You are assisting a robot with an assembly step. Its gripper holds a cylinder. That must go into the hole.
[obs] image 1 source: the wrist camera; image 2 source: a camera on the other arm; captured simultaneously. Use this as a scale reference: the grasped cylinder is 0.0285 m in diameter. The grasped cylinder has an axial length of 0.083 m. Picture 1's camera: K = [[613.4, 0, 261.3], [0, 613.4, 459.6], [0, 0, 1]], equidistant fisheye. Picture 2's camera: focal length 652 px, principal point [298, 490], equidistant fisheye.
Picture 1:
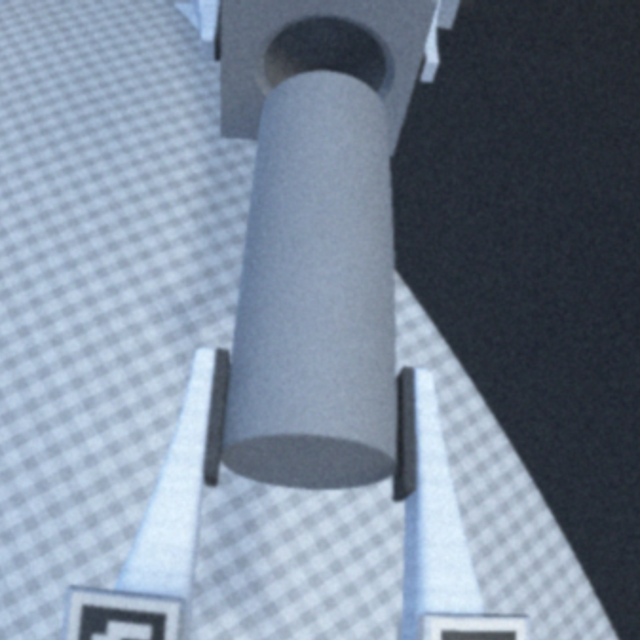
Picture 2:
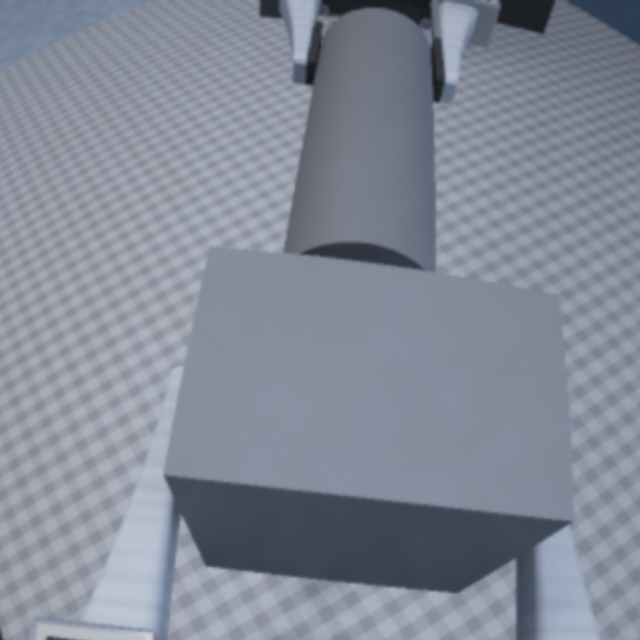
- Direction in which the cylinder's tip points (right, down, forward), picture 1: [0.08, -0.95, 0.31]
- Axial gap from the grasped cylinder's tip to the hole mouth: 15.2 mm
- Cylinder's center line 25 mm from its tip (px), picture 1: [321, 195]
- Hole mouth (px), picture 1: [325, 72]
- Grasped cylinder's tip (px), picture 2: [356, 295]
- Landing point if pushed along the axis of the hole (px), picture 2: [350, 368]
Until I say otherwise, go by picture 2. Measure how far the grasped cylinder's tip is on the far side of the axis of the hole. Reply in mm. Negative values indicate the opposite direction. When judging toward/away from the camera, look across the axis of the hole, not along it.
3.6
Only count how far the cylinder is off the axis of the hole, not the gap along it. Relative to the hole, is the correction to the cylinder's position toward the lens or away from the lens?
Toward the lens
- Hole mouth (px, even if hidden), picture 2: [354, 357]
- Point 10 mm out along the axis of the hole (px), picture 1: [325, 94]
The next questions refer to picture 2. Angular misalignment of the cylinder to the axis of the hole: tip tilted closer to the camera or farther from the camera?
Closer
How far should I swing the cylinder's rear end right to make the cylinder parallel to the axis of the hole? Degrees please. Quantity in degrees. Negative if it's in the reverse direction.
-1
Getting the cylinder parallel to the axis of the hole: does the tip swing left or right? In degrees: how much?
1° right
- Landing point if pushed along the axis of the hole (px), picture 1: [324, 83]
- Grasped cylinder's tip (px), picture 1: [324, 119]
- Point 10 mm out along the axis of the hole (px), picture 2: [358, 307]
